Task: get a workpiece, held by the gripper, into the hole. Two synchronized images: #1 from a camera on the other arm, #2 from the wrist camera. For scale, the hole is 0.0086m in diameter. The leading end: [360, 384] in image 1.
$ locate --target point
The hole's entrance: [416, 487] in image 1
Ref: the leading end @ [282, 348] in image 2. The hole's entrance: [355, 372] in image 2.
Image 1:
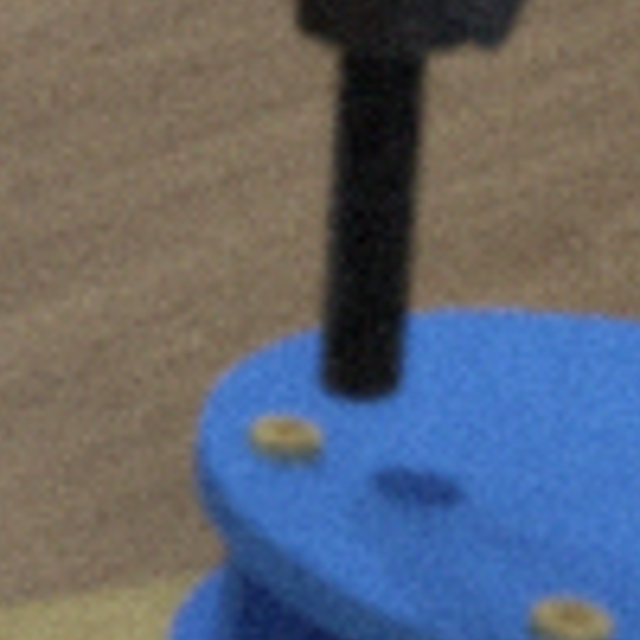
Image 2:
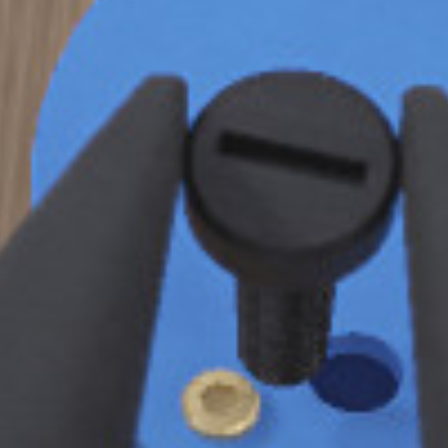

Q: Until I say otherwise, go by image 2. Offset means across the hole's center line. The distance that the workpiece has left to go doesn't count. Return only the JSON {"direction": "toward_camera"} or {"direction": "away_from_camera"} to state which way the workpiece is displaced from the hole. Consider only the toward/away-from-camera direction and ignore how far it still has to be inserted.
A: {"direction": "toward_camera"}
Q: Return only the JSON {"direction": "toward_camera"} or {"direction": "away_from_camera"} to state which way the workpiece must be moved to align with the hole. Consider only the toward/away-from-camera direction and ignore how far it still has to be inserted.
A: {"direction": "away_from_camera"}
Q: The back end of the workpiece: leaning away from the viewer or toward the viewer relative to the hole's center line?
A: Toward
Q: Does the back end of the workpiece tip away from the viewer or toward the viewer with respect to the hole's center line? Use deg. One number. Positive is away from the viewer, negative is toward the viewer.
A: -8
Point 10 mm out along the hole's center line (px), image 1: [435, 383]
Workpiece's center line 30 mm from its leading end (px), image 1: [382, 65]
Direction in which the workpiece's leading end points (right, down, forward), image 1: [-0.05, 0.88, 0.47]
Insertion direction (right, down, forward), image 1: [-0.15, 0.91, 0.38]
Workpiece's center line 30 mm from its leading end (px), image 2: [289, 213]
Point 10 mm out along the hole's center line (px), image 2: [362, 322]
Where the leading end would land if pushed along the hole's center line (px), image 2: [280, 386]
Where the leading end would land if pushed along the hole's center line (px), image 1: [346, 464]
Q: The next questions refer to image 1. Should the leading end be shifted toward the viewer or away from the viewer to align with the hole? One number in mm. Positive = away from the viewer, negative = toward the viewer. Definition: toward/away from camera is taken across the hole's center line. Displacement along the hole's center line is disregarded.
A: -2.5
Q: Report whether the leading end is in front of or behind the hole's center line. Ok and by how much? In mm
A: Behind, 2.5 mm
